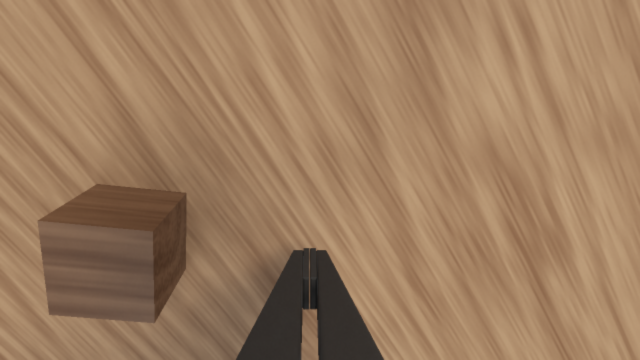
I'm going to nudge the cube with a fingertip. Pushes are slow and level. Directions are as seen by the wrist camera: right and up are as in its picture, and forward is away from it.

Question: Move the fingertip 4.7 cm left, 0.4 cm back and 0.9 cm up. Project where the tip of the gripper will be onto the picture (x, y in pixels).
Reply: (160, 236)

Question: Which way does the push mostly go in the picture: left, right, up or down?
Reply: left

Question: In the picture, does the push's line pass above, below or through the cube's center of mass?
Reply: Above it

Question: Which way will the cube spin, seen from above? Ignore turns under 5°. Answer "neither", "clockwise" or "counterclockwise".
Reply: counterclockwise
